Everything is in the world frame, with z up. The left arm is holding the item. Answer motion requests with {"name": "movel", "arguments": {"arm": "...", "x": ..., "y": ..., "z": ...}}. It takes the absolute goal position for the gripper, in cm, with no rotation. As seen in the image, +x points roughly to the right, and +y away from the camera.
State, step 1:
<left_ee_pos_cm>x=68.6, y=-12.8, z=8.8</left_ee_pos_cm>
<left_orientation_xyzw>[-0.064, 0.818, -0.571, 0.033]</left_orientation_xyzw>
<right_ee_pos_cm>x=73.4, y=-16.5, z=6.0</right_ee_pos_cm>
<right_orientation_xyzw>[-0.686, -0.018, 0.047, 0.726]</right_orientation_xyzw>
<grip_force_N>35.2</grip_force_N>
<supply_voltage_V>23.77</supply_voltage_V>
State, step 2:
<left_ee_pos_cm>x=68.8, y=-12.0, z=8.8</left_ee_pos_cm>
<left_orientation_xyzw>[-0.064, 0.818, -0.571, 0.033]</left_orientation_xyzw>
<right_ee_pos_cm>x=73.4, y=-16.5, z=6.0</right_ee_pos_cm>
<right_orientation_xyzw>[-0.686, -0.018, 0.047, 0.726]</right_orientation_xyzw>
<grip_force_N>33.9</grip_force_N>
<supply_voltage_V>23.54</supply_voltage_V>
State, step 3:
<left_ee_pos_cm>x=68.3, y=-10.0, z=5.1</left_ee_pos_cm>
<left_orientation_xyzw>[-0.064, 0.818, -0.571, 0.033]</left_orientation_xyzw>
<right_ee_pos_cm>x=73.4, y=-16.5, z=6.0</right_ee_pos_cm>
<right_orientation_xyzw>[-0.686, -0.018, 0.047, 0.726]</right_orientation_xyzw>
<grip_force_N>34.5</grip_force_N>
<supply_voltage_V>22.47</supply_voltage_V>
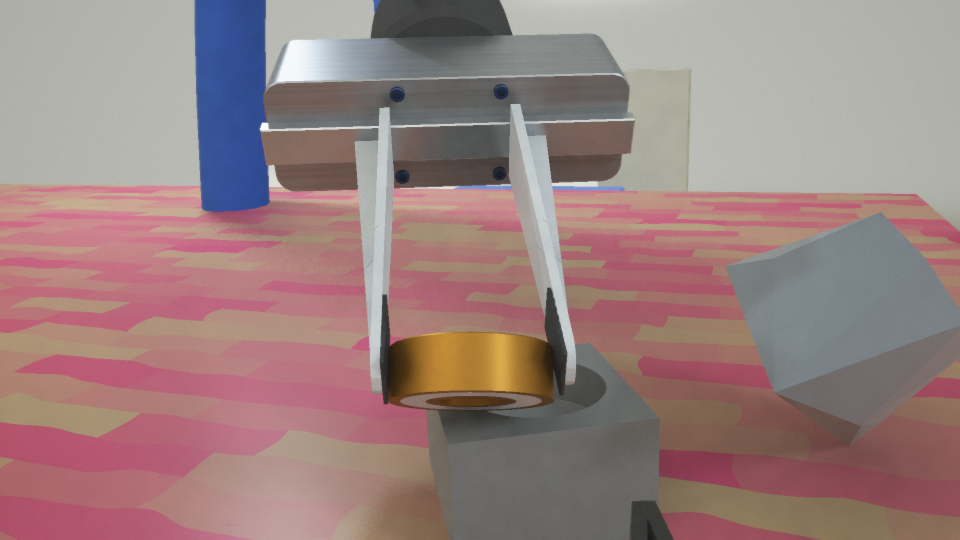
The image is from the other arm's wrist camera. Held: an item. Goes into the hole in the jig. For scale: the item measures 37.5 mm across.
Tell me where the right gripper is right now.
x=73.4, y=-16.5, z=6.0
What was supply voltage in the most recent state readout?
22.47 V
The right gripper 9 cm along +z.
{"name": "movel", "arguments": {"arm": "right", "x": 73.4, "y": -16.5, "z": 15.0}}
